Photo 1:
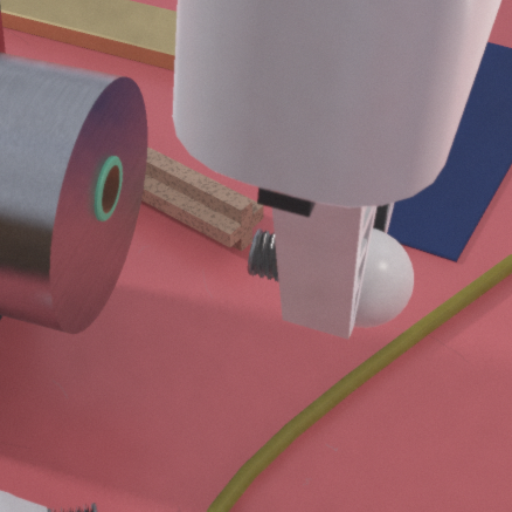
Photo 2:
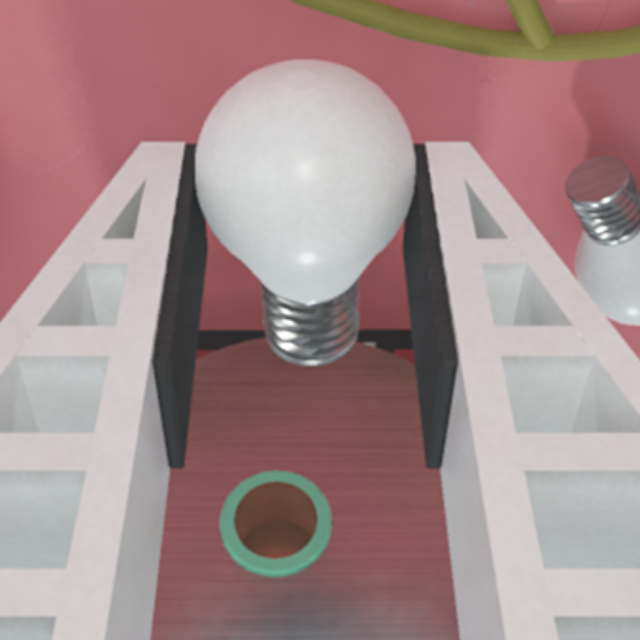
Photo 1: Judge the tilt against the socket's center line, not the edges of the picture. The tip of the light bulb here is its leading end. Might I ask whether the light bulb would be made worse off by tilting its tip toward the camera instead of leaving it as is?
Yes
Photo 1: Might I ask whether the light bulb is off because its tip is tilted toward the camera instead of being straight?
Yes
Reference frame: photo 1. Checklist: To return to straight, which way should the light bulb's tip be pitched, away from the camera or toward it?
The tip should be pitched 3° away from the camera.
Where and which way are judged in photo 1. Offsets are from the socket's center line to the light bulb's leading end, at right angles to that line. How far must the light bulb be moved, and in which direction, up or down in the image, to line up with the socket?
7.0 mm up
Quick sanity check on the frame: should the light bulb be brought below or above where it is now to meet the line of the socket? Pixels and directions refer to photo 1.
Above
